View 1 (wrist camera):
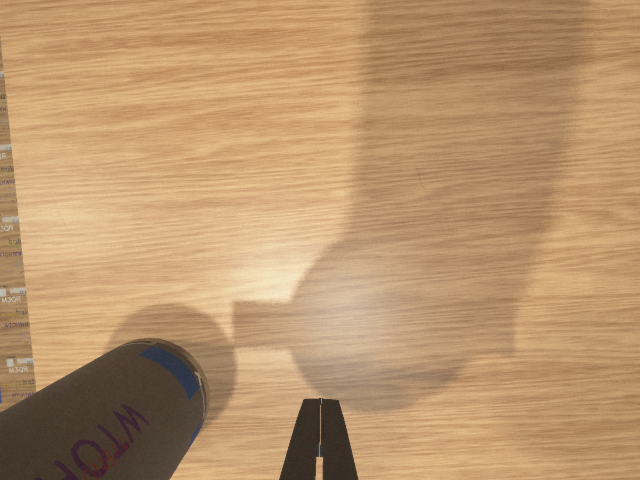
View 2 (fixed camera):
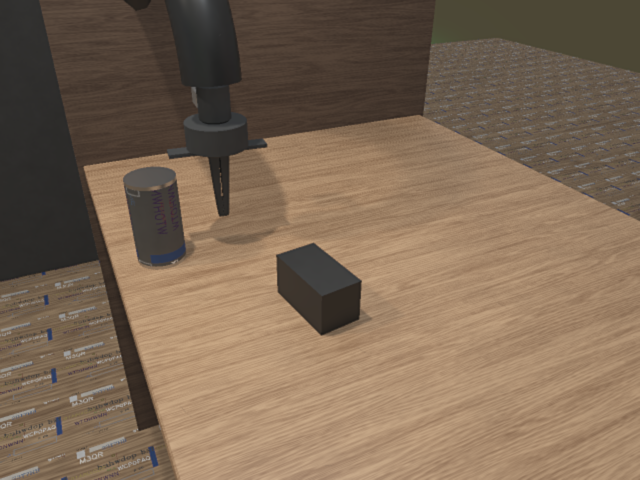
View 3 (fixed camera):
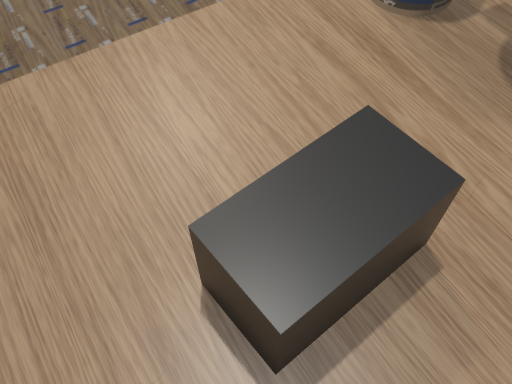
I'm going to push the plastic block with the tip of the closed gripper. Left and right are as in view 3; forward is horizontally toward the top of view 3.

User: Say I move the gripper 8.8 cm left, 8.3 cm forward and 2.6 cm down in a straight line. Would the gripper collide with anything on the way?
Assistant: Yes.
